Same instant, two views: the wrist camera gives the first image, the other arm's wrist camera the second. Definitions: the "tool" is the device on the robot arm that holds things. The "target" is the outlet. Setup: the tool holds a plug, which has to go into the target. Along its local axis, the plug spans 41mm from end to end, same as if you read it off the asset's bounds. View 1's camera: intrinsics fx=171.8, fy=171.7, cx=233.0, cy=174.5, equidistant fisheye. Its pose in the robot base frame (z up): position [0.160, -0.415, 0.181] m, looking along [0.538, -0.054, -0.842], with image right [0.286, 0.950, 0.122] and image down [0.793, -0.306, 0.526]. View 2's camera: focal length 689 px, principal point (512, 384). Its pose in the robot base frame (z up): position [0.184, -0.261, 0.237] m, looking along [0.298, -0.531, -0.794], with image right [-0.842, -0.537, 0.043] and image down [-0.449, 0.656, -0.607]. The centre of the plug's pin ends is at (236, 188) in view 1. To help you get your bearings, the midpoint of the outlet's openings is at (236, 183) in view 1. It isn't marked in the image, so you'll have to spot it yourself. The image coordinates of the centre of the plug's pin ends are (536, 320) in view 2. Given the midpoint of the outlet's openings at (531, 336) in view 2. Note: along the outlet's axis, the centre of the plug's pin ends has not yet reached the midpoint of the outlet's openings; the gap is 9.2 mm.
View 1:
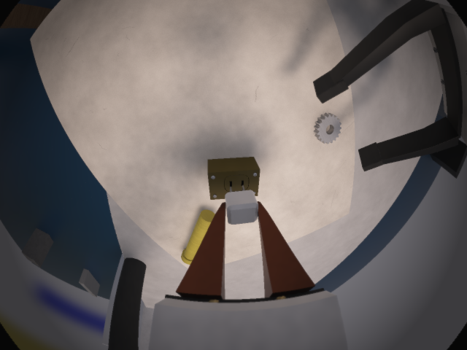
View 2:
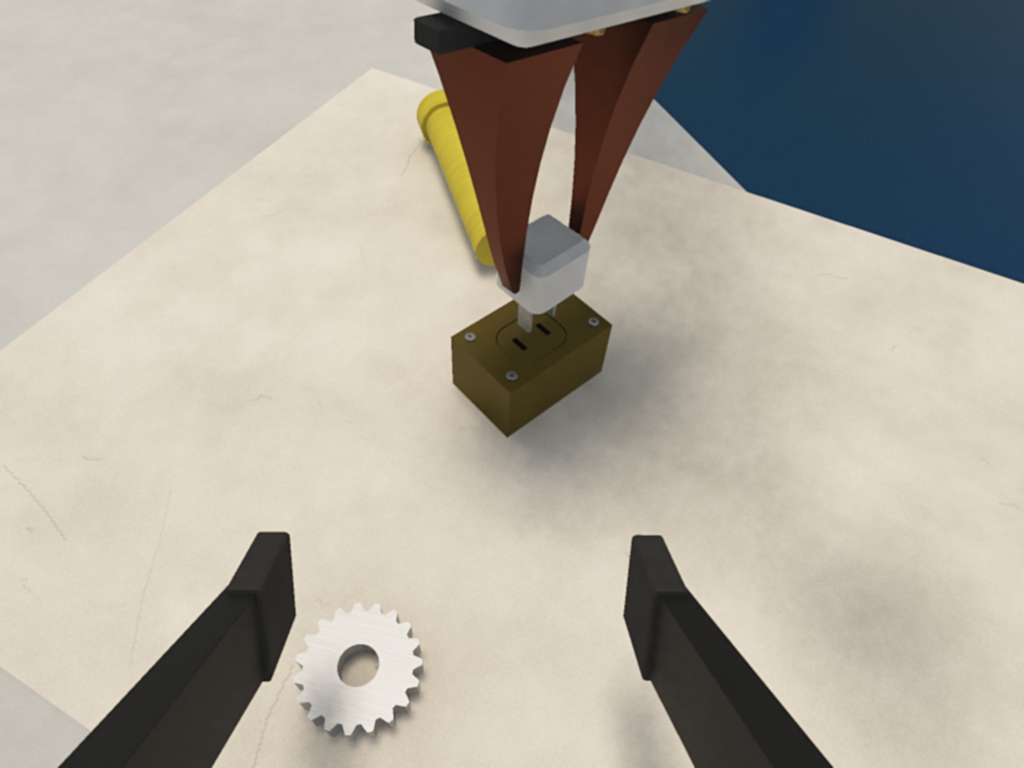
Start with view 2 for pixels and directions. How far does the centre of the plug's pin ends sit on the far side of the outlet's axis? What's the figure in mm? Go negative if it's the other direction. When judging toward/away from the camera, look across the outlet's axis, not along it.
0.6
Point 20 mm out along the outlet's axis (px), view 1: (239, 195)
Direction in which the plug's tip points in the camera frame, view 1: [-0.12, -0.53, 0.84]
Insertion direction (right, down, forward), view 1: [-0.12, -0.53, 0.84]
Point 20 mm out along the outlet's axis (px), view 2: (534, 301)
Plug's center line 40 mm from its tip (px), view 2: (544, 240)
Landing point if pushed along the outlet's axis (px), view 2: (534, 335)
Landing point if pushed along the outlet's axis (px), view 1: (235, 183)
